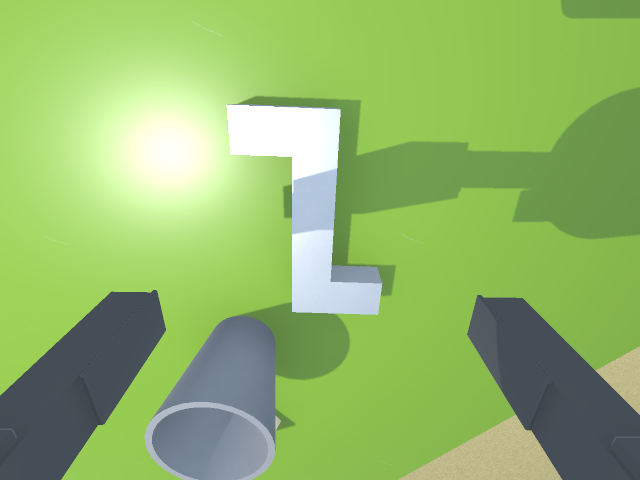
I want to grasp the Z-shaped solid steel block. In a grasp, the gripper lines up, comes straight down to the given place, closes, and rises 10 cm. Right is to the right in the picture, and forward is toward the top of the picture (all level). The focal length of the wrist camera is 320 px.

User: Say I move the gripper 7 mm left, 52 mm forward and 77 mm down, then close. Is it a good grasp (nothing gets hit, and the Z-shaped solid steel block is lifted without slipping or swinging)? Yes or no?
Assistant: No

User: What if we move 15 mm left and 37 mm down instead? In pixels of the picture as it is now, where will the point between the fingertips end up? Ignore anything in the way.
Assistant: (283, 261)

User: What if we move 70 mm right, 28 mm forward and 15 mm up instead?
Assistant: (581, 259)

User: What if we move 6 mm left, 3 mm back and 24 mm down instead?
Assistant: (304, 281)

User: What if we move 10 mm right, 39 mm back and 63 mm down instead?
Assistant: (336, 299)
